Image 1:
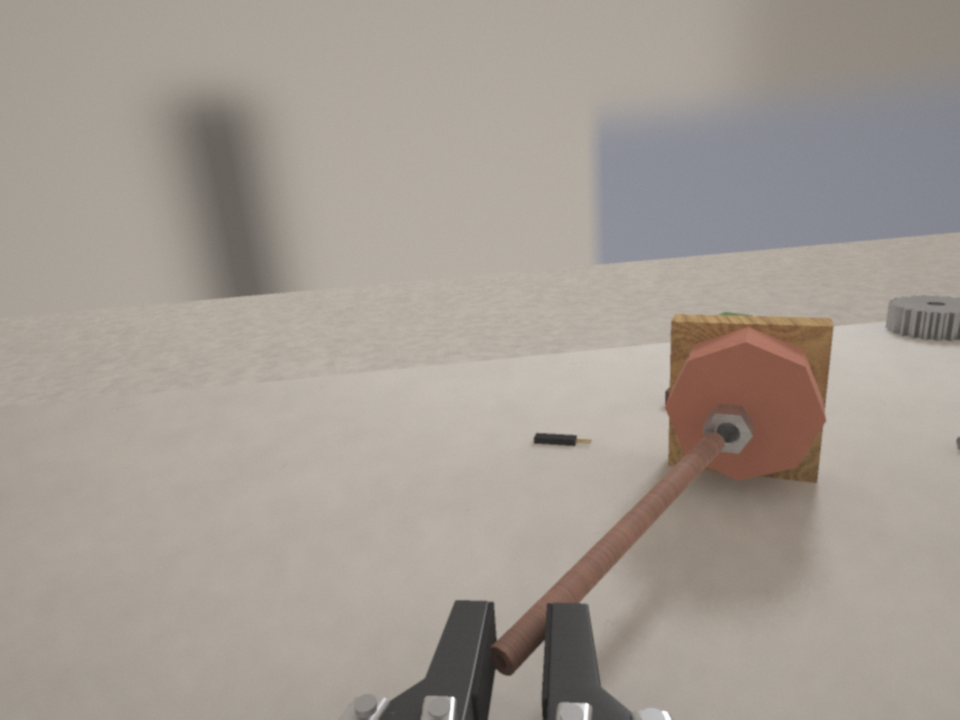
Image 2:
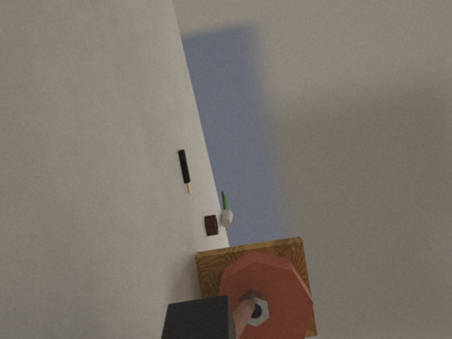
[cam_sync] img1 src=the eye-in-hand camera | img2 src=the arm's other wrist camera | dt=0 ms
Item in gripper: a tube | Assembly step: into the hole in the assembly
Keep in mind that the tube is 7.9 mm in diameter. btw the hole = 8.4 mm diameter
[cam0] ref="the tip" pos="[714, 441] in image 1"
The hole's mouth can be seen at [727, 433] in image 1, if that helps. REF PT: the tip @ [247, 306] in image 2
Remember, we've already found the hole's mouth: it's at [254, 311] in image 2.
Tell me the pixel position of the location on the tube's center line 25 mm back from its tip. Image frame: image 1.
[687, 469]
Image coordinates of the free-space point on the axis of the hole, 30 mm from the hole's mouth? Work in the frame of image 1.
[721, 468]
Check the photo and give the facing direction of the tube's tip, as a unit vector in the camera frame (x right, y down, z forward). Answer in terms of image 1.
[0.64, -0.32, 0.70]
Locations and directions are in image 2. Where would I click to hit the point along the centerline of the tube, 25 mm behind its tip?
[243, 312]
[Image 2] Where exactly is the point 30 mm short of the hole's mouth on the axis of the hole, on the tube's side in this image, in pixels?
[254, 336]
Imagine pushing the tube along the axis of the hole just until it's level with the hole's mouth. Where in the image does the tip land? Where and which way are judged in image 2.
[247, 304]
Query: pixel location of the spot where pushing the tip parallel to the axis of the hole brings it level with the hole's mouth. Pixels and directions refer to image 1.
[715, 439]
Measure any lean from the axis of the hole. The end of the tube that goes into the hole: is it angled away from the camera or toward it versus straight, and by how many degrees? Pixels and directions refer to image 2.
Away from the camera, 16°
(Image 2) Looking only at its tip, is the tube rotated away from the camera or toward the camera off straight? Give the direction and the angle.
Away from the camera, 16°
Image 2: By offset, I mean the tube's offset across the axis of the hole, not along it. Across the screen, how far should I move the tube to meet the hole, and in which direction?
3.4 mm to the right
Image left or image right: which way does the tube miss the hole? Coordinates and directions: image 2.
Image left
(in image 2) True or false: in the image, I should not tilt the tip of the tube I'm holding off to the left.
False
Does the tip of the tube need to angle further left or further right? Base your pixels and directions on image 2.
Further left
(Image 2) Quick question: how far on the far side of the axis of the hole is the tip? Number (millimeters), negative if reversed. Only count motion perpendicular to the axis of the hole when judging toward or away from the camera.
-3.8
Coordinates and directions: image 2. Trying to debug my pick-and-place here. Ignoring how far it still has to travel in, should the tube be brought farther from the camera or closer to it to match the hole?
Farther
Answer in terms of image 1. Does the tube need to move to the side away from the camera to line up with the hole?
No
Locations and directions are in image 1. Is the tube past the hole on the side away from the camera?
Yes
